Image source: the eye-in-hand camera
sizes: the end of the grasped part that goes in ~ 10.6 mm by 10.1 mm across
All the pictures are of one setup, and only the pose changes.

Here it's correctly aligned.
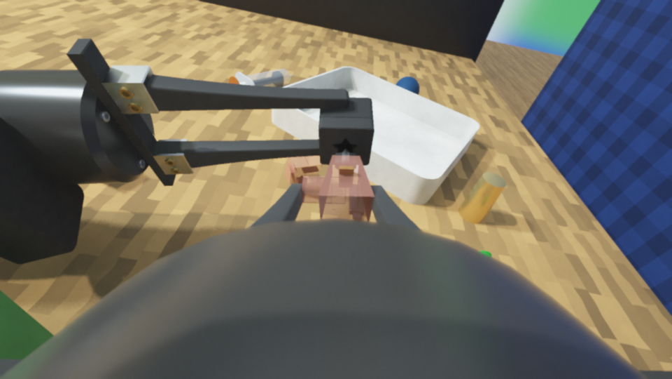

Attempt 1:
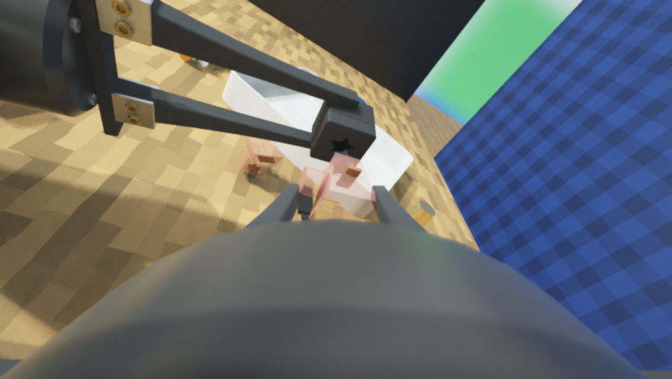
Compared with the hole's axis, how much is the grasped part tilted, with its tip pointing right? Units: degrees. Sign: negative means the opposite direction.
0
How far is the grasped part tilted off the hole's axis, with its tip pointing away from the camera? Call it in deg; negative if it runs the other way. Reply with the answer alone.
0
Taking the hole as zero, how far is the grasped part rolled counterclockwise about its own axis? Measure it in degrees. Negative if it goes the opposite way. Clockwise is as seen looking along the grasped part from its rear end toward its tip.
0
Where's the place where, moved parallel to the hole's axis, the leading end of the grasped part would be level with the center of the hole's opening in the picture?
[342, 147]

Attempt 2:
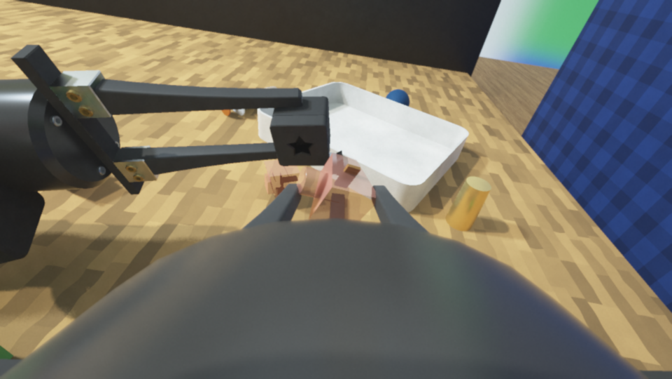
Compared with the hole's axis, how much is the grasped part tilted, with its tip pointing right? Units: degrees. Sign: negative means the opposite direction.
-6
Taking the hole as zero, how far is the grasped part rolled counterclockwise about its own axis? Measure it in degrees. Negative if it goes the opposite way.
-28
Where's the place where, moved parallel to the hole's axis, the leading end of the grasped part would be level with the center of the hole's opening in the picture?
[337, 154]

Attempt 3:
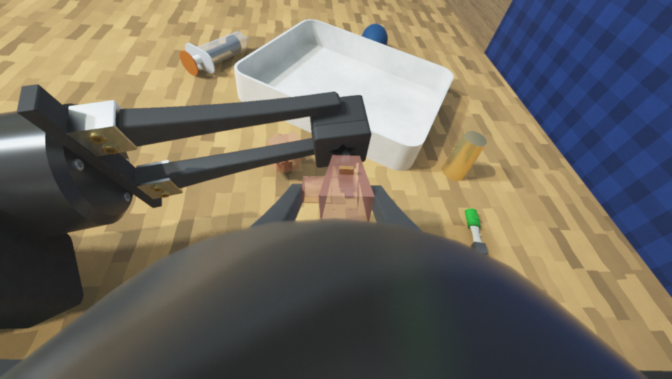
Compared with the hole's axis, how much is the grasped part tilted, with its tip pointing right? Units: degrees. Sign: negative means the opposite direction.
+8
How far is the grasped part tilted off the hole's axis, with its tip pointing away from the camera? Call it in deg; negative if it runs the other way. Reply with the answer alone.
+12
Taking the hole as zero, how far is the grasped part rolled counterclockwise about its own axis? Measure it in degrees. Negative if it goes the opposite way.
0
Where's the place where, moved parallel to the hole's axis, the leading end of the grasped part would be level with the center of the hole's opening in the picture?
[345, 153]

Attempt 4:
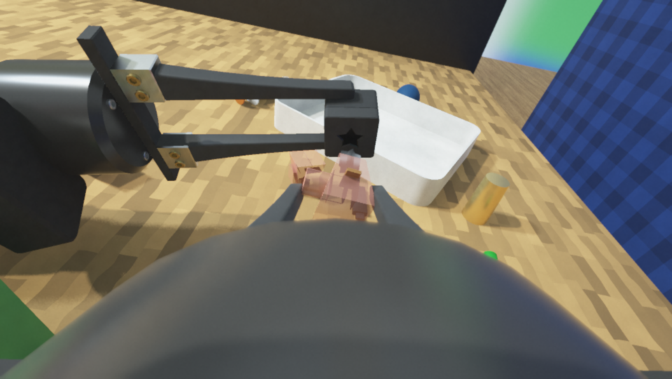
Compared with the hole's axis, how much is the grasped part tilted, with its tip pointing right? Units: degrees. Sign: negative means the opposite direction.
+7
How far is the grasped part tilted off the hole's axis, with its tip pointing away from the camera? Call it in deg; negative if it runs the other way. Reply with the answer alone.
-6
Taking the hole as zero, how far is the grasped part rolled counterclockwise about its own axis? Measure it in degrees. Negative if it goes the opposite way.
-14
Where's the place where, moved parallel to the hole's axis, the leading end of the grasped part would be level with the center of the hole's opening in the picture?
[349, 142]
